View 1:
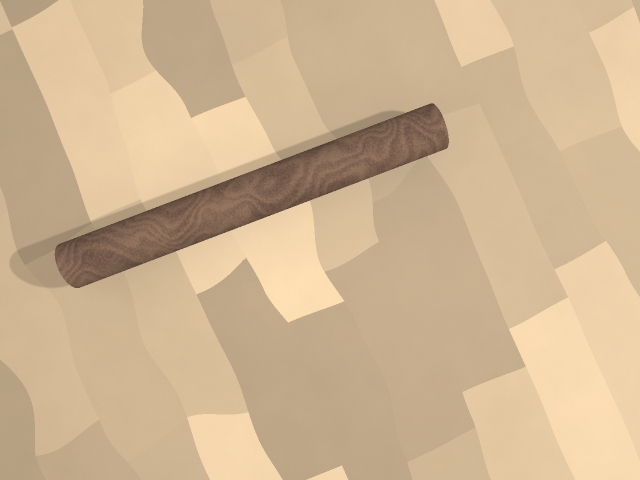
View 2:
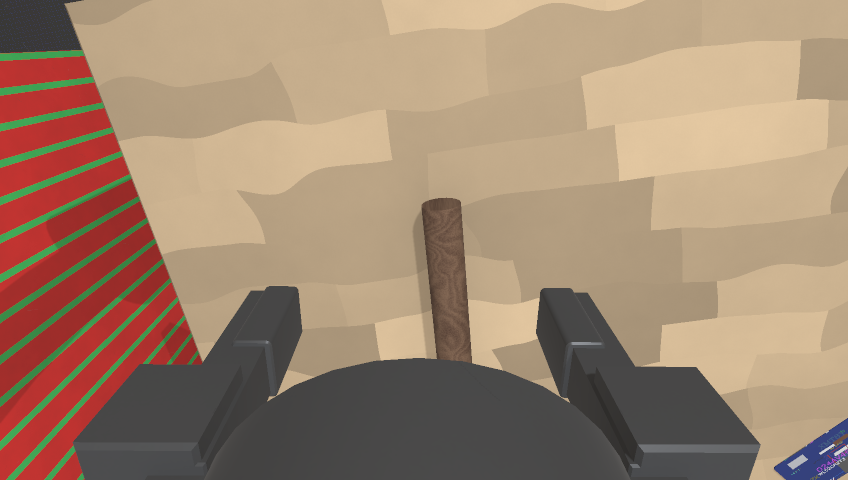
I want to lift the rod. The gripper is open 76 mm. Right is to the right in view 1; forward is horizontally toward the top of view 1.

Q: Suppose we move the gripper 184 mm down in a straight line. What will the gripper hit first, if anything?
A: Nothing
